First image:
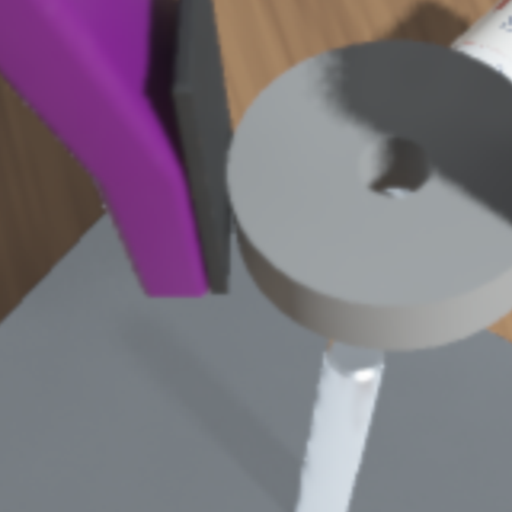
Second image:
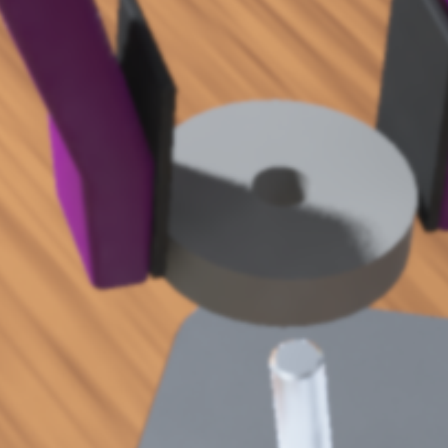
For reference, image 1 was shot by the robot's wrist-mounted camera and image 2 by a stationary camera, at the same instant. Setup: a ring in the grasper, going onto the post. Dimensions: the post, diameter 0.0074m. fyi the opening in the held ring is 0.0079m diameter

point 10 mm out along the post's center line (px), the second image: (292, 310)
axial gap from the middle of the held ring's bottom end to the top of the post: 26 mm
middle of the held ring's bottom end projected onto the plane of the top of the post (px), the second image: (289, 359)
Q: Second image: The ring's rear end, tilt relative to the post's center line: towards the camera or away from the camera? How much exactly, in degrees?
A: away, 4.9 degrees
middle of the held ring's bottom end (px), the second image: (277, 234)
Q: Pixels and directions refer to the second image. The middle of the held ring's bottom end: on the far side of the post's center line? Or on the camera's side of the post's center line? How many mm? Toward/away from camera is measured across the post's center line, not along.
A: 0 mm
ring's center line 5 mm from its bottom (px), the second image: (280, 206)
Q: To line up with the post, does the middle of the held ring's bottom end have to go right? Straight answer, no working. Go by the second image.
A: yes
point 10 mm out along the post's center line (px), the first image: (366, 303)
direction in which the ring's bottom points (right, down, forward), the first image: [-0.02, 0.44, 0.90]
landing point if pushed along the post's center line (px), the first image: (364, 352)
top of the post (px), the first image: (356, 351)
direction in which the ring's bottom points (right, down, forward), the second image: [-0.11, 0.77, 0.62]
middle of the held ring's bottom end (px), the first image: (395, 217)
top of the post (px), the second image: (296, 357)
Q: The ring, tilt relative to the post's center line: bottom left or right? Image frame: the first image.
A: right
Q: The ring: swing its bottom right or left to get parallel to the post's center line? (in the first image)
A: left
